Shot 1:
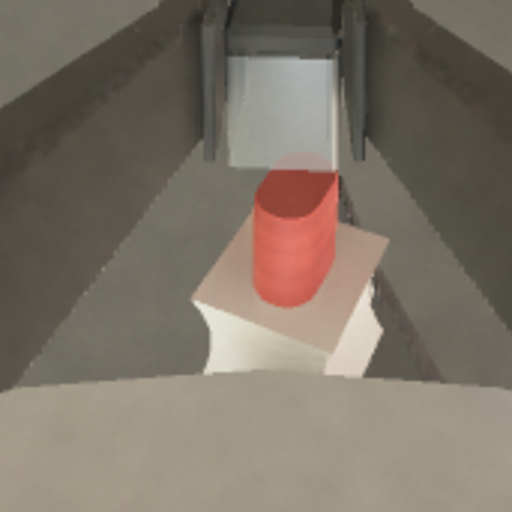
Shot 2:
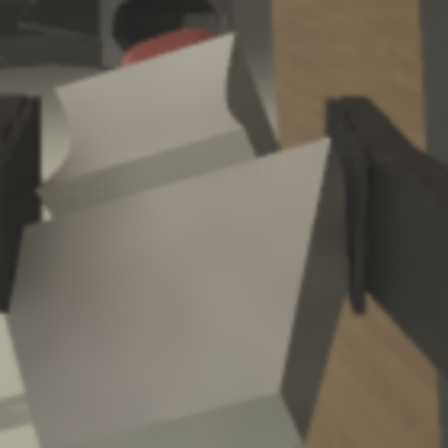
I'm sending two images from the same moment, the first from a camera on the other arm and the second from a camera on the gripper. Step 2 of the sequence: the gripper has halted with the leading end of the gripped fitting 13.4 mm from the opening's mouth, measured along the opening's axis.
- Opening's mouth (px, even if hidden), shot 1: (289, 122)
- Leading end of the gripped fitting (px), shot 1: (297, 183)
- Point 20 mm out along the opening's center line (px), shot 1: (291, 220)
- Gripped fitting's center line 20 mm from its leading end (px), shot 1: (294, 274)
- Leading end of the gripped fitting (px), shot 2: (174, 62)
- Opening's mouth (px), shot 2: (167, 28)
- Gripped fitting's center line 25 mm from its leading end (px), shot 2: (174, 157)
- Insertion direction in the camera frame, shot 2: [0.00, -0.42, 0.91]
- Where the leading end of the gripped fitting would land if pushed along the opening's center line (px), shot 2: (175, 23)
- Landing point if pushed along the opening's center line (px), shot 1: (295, 116)

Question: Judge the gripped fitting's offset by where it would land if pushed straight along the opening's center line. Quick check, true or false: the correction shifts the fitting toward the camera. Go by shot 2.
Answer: False

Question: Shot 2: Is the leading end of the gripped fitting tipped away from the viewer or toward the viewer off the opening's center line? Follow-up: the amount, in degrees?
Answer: 2° toward

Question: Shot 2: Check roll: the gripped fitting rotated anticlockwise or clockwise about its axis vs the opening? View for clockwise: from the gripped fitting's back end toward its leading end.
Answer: Anticlockwise

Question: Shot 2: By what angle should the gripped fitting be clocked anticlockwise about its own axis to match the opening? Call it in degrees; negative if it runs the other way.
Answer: -20

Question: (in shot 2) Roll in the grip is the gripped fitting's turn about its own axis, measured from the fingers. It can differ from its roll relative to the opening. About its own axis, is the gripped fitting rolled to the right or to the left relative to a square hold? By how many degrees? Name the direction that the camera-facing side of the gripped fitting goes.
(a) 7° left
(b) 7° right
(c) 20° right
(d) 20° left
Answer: d

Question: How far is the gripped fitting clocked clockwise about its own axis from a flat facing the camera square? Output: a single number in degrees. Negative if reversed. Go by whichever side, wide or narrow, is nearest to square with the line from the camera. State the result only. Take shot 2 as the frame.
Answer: -20

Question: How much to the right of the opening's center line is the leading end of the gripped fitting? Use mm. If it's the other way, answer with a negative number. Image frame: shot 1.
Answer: 1.1

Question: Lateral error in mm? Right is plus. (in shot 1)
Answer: 1.1 mm
